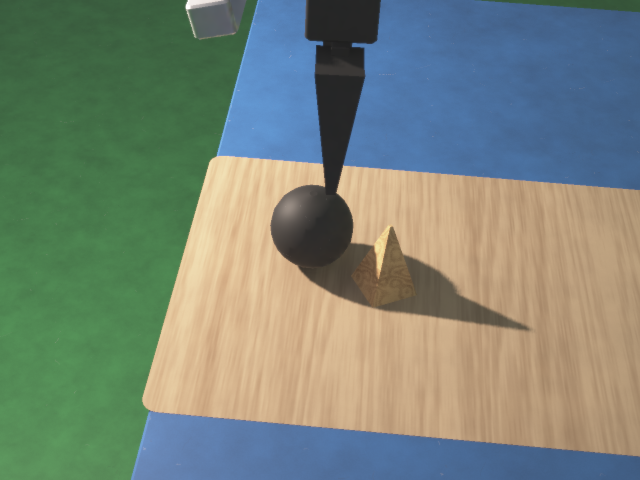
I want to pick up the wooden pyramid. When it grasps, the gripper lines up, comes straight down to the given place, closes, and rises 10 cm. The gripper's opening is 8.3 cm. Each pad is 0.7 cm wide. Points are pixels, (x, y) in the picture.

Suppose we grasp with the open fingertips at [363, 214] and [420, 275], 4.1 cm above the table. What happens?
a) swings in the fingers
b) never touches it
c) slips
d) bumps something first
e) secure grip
e
